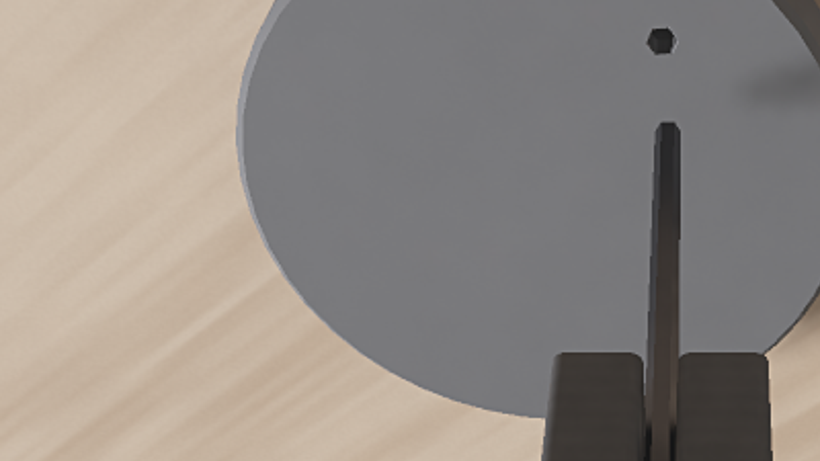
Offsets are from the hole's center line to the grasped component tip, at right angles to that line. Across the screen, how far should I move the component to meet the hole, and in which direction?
1 mm to the left
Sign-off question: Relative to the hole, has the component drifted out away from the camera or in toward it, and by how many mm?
Out away from the camera, 9 mm
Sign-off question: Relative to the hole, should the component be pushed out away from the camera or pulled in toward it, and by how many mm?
In toward the camera, 9 mm
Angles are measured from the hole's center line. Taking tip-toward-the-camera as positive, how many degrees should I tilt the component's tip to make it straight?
2 degrees
